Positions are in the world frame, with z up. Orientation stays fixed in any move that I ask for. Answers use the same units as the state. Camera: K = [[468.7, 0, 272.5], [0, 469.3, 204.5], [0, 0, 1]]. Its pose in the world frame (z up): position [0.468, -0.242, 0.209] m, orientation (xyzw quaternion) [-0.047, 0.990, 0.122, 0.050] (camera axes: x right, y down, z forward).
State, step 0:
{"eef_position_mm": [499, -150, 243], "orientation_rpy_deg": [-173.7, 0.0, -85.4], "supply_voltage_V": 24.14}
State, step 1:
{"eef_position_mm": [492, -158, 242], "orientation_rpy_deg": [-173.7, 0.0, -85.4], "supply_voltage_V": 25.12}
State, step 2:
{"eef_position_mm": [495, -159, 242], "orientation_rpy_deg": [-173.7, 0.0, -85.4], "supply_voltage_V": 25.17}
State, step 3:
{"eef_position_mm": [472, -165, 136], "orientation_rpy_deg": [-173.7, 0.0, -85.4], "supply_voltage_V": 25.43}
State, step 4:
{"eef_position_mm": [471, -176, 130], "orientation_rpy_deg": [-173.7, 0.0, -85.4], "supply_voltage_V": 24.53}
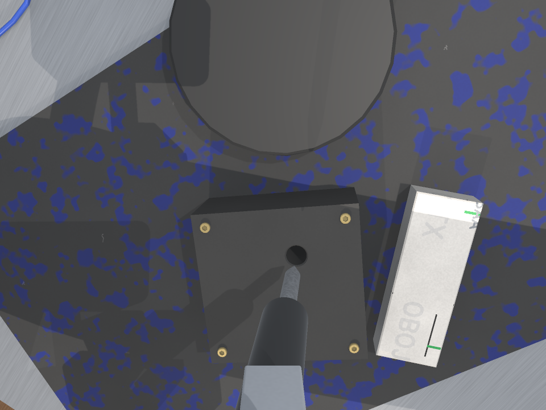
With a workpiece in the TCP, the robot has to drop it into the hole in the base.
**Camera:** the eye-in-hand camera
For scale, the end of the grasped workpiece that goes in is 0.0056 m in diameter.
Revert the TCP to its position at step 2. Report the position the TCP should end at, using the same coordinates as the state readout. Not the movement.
[495, -159, 242]
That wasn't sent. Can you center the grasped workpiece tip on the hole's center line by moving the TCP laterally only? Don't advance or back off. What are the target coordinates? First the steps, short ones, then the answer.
Now at [471, -176, 130]
Move by [0, -1, 0]
x: 471 + 0 = 471
y: -176 - 1 = -177
z: 130 + 0 = 130
So: [471, -177, 130]
